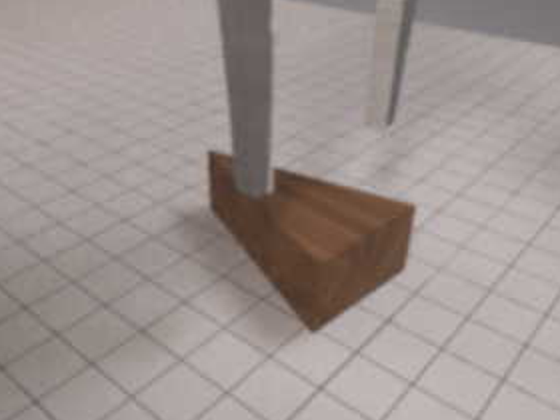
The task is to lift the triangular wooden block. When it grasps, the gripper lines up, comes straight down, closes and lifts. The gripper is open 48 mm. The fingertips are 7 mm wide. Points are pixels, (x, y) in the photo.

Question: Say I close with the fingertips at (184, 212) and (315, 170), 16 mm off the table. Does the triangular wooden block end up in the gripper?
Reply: Yes.
